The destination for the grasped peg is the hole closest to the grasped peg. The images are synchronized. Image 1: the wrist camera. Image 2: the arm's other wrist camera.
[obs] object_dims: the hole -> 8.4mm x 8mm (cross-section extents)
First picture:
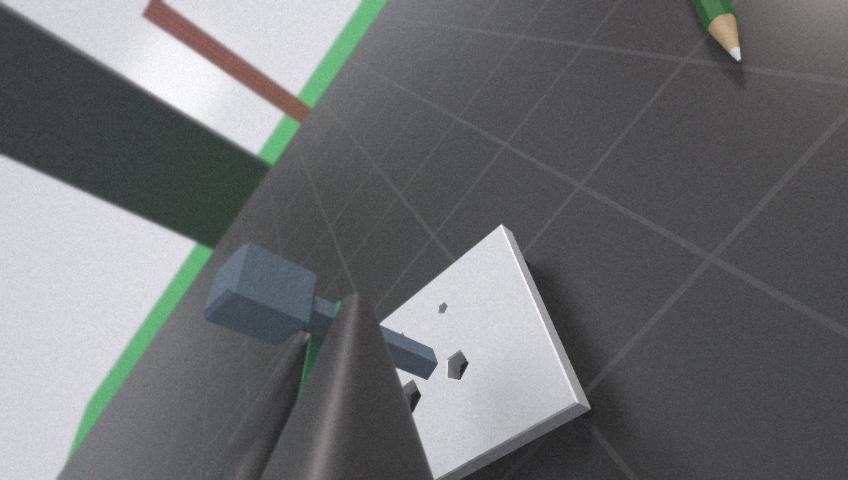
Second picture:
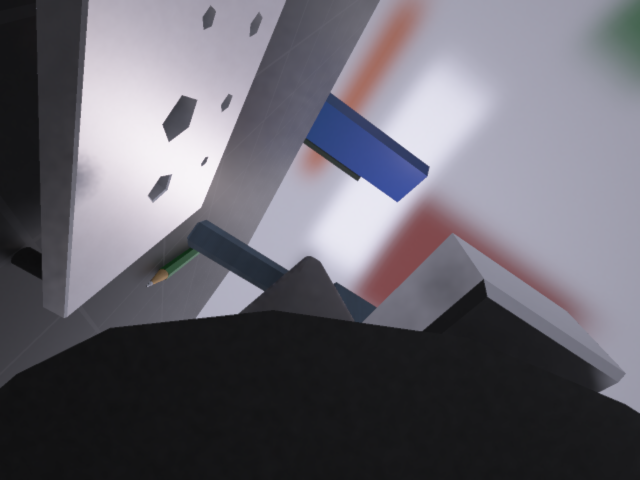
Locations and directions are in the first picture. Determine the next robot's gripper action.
Turn the grasped peg 9° counterclockwise, as seen from its back end. Shift the grasped peg 3 mm toward the top of the picture and 5 mm to the far side. Then slide it straight in.
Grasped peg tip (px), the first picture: [428, 365]
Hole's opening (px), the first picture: [456, 366]
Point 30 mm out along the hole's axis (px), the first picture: [374, 330]
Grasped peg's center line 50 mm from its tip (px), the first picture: [248, 289]
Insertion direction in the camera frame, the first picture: [0.71, 0.45, 0.54]
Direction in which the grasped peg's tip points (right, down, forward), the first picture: [0.72, 0.45, 0.54]
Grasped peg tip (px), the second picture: [194, 231]
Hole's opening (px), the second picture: [160, 187]
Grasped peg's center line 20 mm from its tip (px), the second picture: [262, 272]
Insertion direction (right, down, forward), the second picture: [-0.83, -0.54, -0.14]
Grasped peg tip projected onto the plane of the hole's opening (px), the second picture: [145, 200]
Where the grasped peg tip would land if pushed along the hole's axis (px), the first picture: [463, 379]
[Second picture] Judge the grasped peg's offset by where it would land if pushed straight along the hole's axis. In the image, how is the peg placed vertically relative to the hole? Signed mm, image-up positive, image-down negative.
-5 mm
